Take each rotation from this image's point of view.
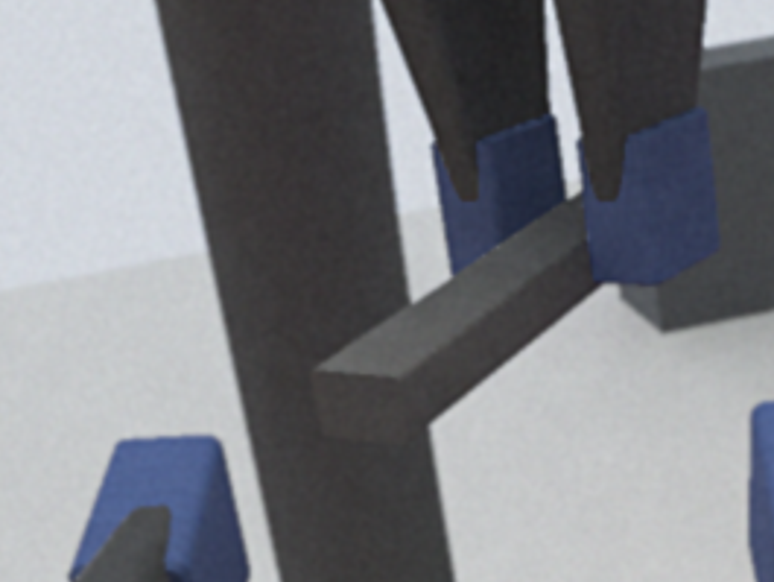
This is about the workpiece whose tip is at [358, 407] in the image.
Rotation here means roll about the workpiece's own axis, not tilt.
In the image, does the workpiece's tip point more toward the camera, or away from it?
Toward
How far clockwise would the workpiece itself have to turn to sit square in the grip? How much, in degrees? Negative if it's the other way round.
-3
